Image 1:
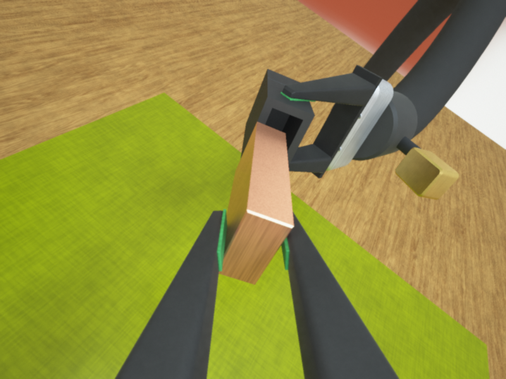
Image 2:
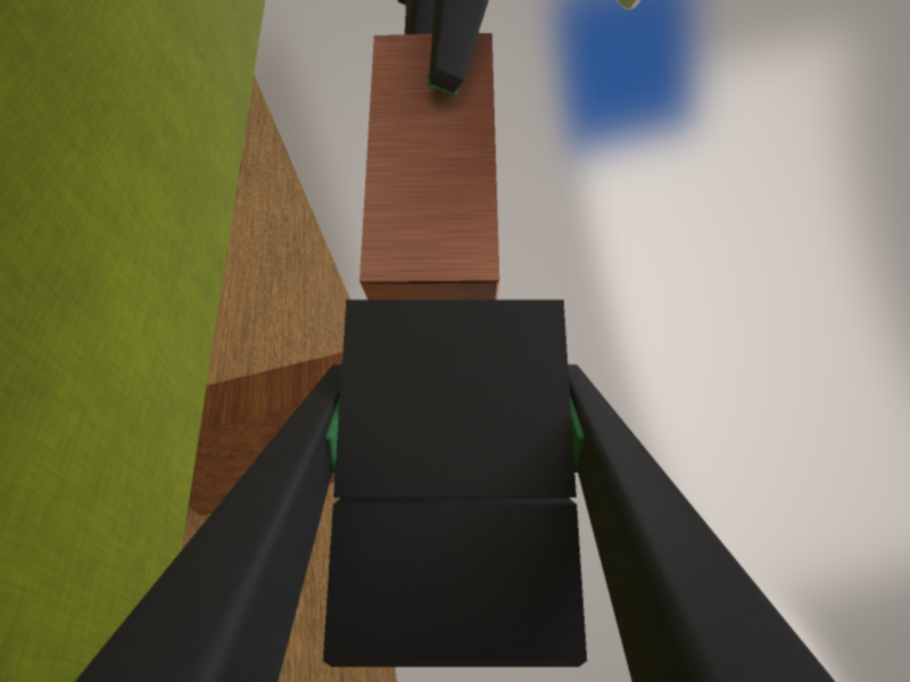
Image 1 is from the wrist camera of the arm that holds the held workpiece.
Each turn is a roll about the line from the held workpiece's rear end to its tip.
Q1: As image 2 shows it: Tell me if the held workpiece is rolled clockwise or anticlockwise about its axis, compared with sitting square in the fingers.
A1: Anticlockwise

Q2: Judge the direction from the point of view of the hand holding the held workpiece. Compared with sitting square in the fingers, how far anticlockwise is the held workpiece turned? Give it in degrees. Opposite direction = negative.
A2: -23.0

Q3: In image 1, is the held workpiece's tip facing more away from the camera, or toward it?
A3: Away
